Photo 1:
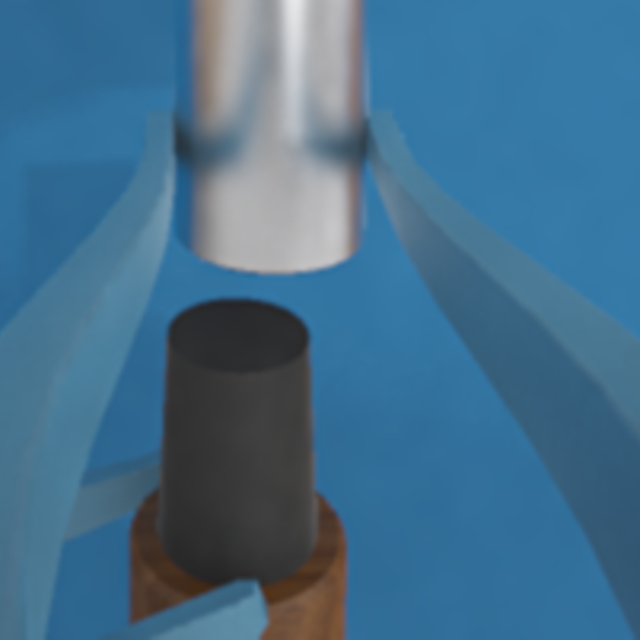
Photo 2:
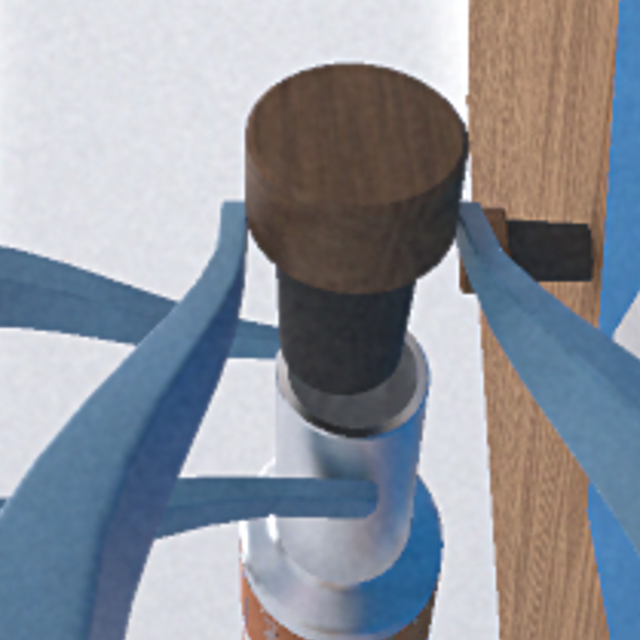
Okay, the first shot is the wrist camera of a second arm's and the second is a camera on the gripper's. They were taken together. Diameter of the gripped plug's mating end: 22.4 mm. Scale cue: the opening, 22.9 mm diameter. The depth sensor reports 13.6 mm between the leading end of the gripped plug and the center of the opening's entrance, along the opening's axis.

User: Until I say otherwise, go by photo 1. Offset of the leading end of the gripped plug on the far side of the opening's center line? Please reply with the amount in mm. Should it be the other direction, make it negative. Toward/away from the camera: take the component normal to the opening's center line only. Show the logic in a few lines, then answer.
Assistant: Photo 1: tip at (238, 332), opening at (269, 231)
Photo 2: tip at (340, 340), opening at (352, 368)
Let g be the gap along the axis, d the offset away from photo 1's camera, and s the offset to the right in photo 1
s ≈ -4.3 mm
In photo 1 it looks 13.7 mm out along the axis: 0.92 g - 0.4 d - 0.01 s = 13.7
In photo 2 it looks -2.2 mm across the axis (right is positive): 0.98 d - 0.19 s = -2.2
Solving: g = 13.5 mm, d = -3.1 mm
Answer: -3.1
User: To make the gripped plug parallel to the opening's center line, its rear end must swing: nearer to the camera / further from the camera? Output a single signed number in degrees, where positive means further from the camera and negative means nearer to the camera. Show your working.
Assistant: Tip at (238, 332)
30 mm back along its center line: (237, 531)
If it were straight, that would be at (237, 533)
The difference has a component of 1.6 px further from the camera
At about 4.9 px/mm, that's 1.6 / 4.9 = 0.3 mm
Its rear end leans asin(0.3 / 30) = 1° that way, so its tip points nearer to the camera
Answer: -1
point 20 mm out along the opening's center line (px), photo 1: (268, 365)
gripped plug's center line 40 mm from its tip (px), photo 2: (354, 160)
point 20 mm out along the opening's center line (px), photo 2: (358, 292)
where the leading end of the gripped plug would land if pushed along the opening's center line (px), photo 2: (337, 391)
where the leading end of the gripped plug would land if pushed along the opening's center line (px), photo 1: (238, 239)
